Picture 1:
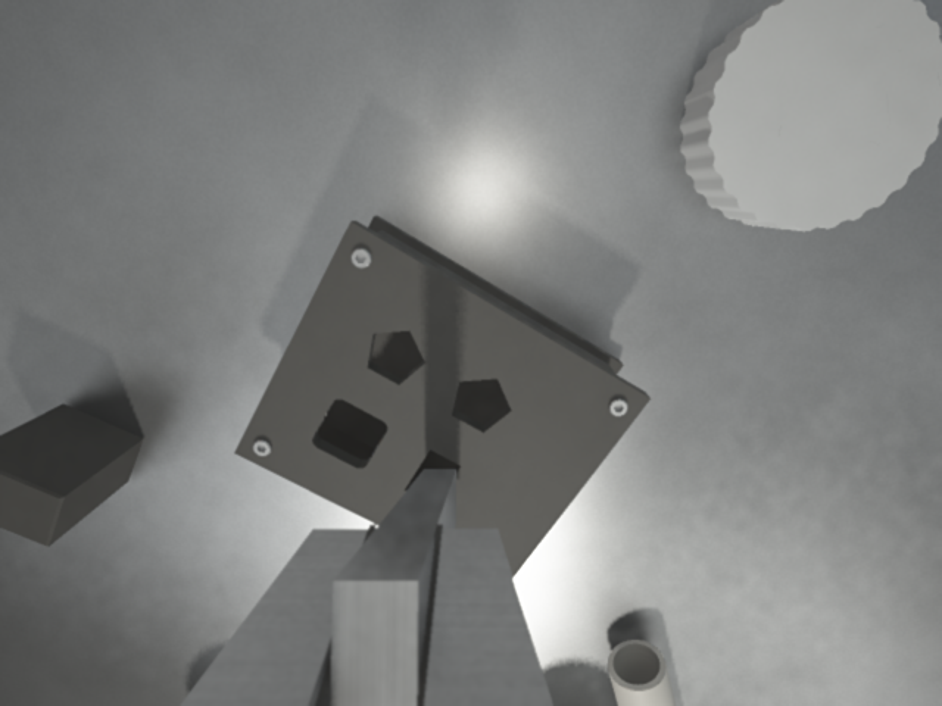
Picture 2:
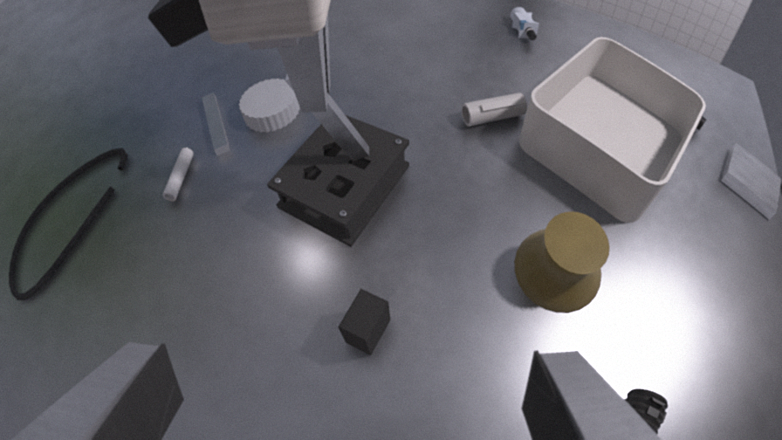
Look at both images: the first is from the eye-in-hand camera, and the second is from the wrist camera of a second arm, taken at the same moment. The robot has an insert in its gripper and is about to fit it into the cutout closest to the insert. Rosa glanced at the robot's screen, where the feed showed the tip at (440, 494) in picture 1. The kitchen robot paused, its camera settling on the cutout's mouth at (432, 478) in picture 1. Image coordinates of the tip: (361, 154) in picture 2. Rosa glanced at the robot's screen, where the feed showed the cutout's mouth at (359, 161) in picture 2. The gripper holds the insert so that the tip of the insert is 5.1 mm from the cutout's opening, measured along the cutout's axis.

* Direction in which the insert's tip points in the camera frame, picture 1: [0.02, 0.09, 1.00]
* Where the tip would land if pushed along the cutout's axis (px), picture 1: (441, 483)
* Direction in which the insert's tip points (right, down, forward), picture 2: [0.42, 0.48, 0.77]
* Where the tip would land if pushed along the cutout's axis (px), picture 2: (361, 159)
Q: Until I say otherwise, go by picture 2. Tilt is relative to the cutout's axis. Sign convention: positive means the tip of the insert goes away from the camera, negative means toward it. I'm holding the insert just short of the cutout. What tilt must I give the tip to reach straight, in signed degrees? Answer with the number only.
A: 3.9
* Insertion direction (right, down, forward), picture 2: [0.04, 0.53, 0.85]
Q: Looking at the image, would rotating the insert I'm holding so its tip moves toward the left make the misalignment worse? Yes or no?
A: No
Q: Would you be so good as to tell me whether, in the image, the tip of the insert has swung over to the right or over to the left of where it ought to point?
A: It has swung 22.6° over to the right.
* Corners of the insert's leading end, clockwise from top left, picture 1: (424, 469), (456, 469), (456, 521), (423, 521)
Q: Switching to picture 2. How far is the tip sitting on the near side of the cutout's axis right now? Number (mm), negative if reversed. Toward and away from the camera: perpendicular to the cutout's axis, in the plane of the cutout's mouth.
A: -2.1
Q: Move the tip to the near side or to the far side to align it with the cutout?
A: Near side
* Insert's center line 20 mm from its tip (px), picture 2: (345, 135)
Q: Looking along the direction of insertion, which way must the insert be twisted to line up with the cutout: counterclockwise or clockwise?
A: clockwise
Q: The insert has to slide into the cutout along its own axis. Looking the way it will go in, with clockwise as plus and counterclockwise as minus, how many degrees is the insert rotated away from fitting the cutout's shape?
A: -31.1°
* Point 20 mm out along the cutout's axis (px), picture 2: (356, 141)
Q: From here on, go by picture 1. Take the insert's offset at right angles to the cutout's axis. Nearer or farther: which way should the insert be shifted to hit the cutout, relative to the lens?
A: Nearer
